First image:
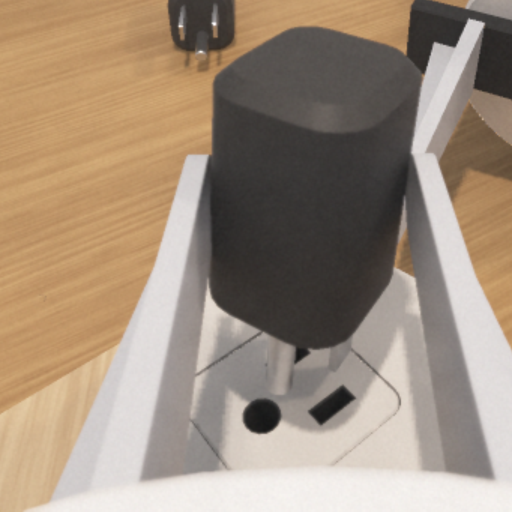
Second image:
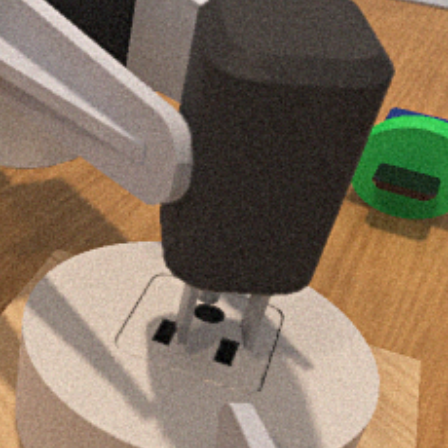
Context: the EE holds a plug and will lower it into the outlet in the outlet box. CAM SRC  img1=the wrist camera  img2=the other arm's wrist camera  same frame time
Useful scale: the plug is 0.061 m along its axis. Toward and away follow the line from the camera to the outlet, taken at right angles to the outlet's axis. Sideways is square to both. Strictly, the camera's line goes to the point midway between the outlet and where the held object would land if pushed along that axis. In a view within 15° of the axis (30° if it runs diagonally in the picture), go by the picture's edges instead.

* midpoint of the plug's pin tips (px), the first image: (295, 364)
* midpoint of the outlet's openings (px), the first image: (287, 396)
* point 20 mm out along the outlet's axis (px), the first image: (283, 321)
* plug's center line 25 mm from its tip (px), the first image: (305, 254)
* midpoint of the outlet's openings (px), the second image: (202, 327)
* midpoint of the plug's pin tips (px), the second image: (210, 318)
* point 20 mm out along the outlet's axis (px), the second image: (224, 246)
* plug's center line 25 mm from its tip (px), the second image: (238, 218)
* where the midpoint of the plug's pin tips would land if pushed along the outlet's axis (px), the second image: (204, 338)
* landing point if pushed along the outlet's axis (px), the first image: (296, 382)
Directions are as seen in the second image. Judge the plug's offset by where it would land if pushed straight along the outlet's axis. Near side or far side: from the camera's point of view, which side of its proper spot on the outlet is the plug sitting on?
Near side
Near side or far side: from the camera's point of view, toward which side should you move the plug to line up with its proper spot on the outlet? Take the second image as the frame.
Far side
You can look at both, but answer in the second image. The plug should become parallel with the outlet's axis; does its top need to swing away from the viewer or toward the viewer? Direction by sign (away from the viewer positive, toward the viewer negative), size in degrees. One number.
8
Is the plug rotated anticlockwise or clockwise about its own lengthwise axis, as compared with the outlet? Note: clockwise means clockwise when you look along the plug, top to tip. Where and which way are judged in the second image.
anticlockwise
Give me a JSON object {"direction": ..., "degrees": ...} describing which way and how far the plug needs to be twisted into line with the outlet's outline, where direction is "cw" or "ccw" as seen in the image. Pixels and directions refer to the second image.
{"direction": "cw", "degrees": 21}
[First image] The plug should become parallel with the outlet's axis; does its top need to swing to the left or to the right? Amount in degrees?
6 degrees left
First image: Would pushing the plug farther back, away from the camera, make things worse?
Yes
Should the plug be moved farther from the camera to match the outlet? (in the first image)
No
